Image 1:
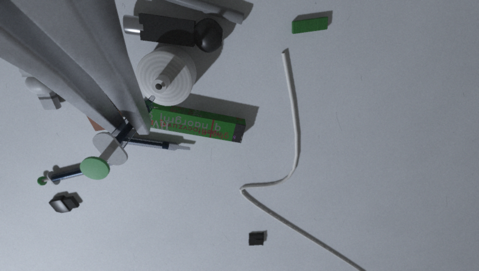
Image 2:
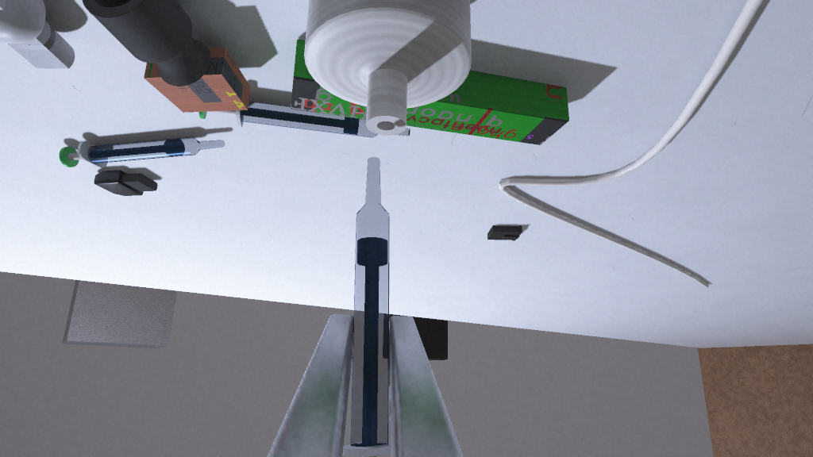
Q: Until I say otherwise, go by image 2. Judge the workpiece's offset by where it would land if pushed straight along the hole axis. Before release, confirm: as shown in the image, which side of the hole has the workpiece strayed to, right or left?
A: Left

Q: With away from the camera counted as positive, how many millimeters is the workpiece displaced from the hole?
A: 6.1 mm

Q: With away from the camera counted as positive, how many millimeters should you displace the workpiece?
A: -6.1 mm

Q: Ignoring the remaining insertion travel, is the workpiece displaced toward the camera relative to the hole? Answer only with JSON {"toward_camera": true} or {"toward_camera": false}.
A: {"toward_camera": false}
